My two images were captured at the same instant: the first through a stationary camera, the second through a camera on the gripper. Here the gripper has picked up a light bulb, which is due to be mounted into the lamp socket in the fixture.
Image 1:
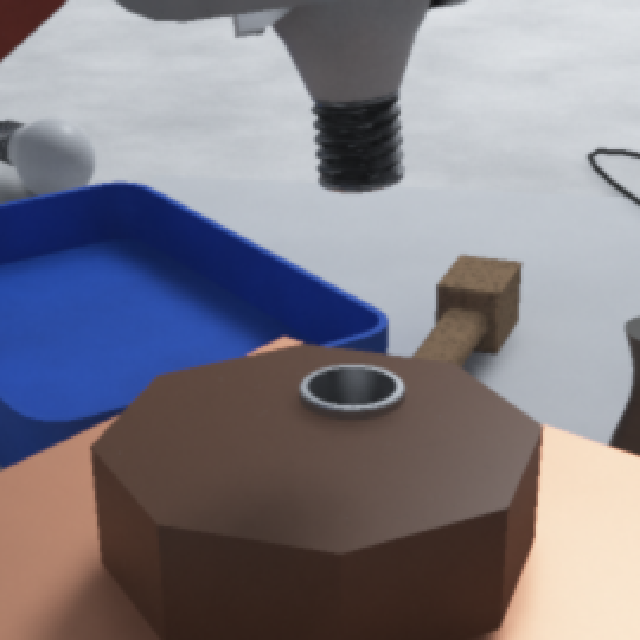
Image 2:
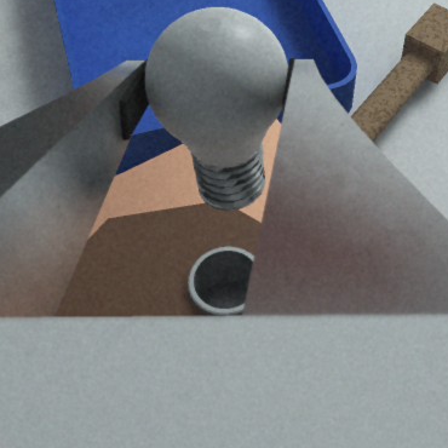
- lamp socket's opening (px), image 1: (352, 386)
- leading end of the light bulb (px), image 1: (361, 180)
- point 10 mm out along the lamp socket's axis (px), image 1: (352, 340)
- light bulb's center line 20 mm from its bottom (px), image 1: (353, 72)
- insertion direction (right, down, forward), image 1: [0.01, 0.85, 0.53]
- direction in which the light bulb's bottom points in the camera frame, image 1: [0.09, 0.86, 0.51]
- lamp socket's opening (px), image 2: (226, 278)
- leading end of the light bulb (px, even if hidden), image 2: (231, 184)
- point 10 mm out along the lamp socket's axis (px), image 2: (225, 259)
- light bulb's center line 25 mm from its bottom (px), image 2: (222, 114)
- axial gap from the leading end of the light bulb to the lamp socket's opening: 42 mm
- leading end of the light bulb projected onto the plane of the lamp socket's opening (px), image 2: (233, 275)
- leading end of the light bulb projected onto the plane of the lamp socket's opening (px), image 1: (359, 382)
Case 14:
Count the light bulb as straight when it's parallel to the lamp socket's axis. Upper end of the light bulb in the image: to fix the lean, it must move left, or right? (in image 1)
right
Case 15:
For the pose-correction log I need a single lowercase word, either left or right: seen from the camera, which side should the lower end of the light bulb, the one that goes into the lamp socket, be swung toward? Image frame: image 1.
left
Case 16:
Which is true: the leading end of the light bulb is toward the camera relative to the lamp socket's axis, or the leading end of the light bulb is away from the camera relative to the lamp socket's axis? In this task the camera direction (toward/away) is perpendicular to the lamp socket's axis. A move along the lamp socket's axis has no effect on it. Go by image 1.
away
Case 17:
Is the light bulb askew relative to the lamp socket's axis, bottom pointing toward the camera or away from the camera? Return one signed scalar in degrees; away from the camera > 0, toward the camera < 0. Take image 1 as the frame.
-1
